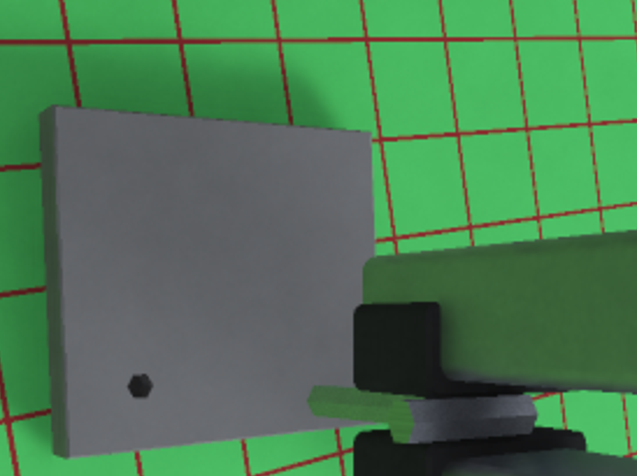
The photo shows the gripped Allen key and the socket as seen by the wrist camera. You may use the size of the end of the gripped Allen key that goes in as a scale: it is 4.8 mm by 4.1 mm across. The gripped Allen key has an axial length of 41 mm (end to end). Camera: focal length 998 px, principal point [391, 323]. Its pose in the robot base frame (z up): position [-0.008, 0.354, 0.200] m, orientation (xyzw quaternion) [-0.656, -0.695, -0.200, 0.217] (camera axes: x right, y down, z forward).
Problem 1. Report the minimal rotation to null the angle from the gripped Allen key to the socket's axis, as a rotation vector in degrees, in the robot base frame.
[0, 1, 0]
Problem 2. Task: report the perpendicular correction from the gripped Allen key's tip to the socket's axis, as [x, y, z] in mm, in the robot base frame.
[1.1, 0.2, 0.0]
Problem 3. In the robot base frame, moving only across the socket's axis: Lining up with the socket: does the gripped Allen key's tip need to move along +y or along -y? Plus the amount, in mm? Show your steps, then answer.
Move toward the bottom of the picture ≈ 1.1 mm, along [1.00, -0.09, 0.00]
Move to the far side ≈ 0.3 mm, along [0.09, 1.00, 0.00]
y: 1.1 × -0.09 + 0.3 × 1.0 = 0.2 mm
Answer: +y, 0.2 mm
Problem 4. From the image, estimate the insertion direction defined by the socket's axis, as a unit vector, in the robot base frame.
[0.00, 0.00, -1.00]
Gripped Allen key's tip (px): [320, 400]
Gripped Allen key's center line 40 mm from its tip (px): [512, 415]
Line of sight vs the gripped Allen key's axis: 30°
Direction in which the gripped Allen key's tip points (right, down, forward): [-0.56, 0.02, 0.83]
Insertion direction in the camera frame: [-0.56, 0.01, 0.83]
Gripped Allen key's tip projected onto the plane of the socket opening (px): [139, 380]
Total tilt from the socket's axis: 1°
